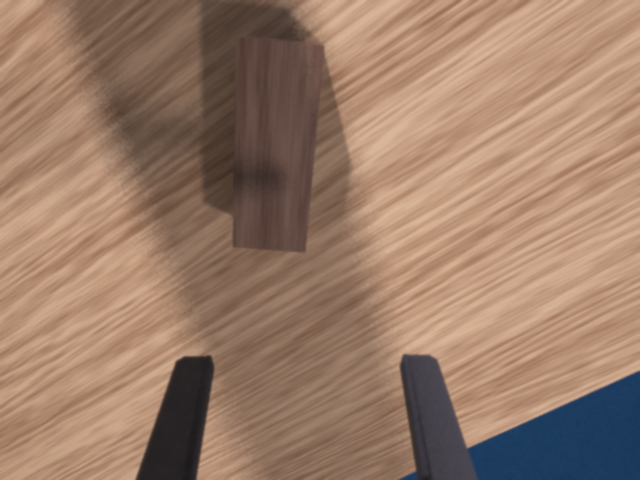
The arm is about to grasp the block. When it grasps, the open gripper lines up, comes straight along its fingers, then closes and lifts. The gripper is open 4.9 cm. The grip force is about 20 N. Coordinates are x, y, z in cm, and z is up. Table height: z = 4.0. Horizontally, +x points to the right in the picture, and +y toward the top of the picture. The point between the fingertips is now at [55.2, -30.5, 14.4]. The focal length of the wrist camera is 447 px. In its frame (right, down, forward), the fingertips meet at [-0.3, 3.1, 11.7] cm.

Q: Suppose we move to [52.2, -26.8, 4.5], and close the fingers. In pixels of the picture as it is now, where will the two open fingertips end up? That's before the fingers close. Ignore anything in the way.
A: [179, 136] and [295, 137]

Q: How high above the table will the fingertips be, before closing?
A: 0.5 cm

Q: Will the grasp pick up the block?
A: No.

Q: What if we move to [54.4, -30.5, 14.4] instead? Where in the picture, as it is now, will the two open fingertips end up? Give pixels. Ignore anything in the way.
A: [185, 361] and [373, 360]

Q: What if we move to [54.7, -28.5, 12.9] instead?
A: [200, 266] and [380, 266]

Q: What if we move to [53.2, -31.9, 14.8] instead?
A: [139, 412] and [325, 410]

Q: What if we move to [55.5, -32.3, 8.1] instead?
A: [256, 291] and [376, 291]

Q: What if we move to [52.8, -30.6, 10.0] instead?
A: [170, 277] and [310, 277]

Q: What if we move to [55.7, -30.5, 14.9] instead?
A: [229, 373] and [424, 372]

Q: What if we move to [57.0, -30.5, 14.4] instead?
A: [284, 359] and [470, 358]
